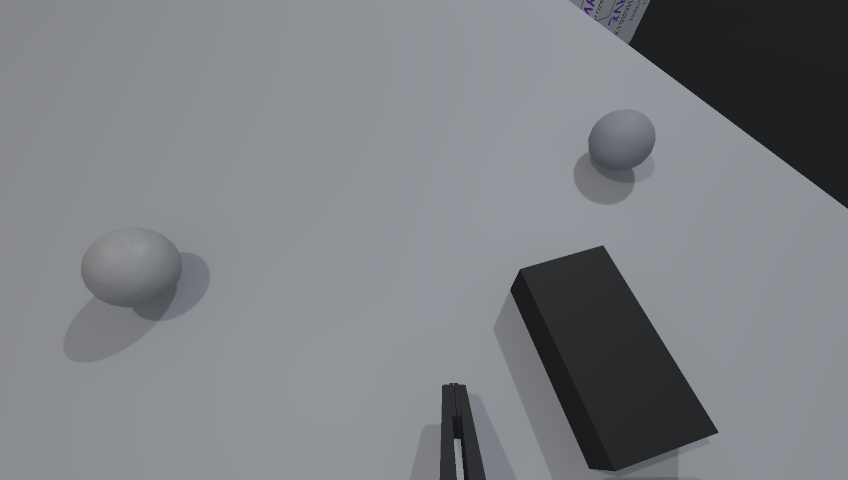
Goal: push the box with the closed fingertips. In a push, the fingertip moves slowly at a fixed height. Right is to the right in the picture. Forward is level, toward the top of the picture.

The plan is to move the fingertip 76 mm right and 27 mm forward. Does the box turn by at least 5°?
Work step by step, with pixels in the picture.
The push goes from (453, 393) to (614, 331).
In the picture, it goes mostly right.
The center of mass is at (596, 349).
The push's line passes above the center of mass.
Pushing right, above the center of mass, turns it clockwise.
Answer: Yes

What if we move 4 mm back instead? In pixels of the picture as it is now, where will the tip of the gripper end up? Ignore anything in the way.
(453, 404)

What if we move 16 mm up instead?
(455, 388)

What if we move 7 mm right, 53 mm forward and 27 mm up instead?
(468, 256)

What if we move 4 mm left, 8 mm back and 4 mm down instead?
(444, 414)
